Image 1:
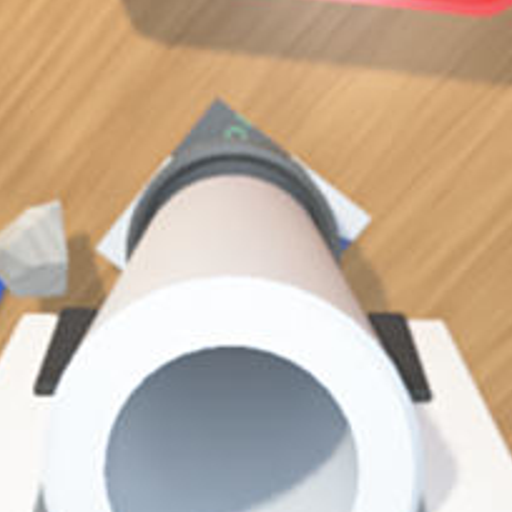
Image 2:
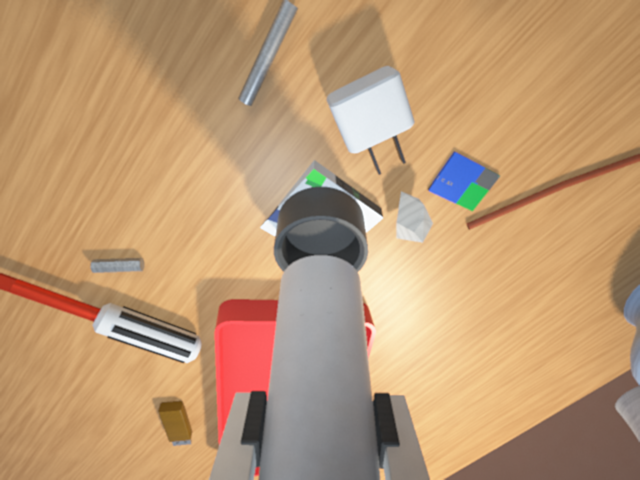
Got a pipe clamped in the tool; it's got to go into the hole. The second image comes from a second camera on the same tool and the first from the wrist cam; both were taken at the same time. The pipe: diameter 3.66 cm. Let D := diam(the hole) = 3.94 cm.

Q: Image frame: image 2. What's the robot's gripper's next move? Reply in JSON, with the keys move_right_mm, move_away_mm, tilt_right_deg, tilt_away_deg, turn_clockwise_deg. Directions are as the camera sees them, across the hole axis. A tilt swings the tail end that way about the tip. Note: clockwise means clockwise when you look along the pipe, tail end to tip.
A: {"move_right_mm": -0.1, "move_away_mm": -0.5, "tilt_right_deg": 0, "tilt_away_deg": 0, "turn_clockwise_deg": 0}
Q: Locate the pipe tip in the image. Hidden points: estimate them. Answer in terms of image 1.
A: (232, 267)
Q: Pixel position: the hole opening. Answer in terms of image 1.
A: (232, 251)
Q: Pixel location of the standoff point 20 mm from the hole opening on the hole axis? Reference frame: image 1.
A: (232, 270)
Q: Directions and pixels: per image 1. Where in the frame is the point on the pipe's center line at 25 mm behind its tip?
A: (232, 296)
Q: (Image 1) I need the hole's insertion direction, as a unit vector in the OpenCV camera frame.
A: [0.03, -0.03, 1.00]
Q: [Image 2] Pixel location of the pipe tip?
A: (320, 284)
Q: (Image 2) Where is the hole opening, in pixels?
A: (320, 253)
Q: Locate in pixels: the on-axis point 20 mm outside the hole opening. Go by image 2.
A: (320, 283)
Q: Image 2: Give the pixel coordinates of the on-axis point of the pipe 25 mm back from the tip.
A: (320, 329)
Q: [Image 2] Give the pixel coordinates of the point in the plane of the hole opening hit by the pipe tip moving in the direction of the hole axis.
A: (320, 254)
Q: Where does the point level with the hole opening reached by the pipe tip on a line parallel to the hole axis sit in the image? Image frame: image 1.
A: (232, 249)
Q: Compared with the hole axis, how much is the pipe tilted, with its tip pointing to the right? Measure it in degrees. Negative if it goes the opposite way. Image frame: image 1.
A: -0.1
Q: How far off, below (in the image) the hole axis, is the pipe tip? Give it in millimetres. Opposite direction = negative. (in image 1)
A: 0
